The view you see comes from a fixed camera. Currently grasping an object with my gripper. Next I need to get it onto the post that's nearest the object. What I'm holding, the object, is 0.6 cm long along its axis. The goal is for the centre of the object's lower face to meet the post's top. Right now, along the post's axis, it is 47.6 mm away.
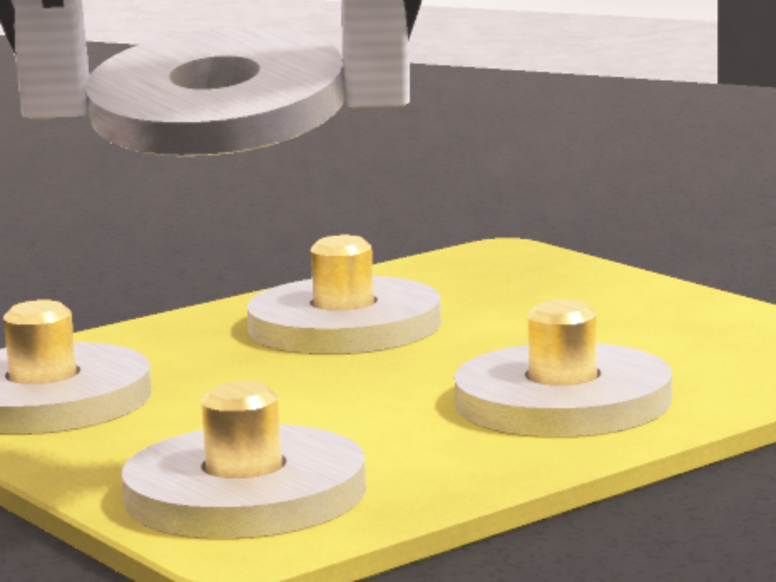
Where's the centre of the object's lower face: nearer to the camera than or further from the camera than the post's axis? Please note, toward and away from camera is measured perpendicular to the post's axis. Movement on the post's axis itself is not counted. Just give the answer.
Nearer
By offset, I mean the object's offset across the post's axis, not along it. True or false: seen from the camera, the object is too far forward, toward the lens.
True
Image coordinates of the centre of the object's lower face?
(218, 105)
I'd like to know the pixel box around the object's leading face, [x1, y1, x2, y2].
[92, 59, 345, 156]
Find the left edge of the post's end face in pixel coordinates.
(209, 391)
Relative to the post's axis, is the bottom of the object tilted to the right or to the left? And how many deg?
3.2 deg right
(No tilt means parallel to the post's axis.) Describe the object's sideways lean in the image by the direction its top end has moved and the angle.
Left, 3.2°
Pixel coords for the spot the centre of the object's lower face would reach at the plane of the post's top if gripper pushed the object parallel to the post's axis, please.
(238, 392)
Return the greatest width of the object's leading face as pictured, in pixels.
255
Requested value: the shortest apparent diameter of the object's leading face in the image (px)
93
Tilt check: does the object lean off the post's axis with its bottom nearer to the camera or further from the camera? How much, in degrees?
11.0 deg further
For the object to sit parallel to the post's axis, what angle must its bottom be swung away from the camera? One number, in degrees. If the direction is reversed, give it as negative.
-11.0
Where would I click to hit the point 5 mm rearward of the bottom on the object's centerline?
(215, 76)
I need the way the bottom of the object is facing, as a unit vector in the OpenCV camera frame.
[0.06, 0.88, 0.48]
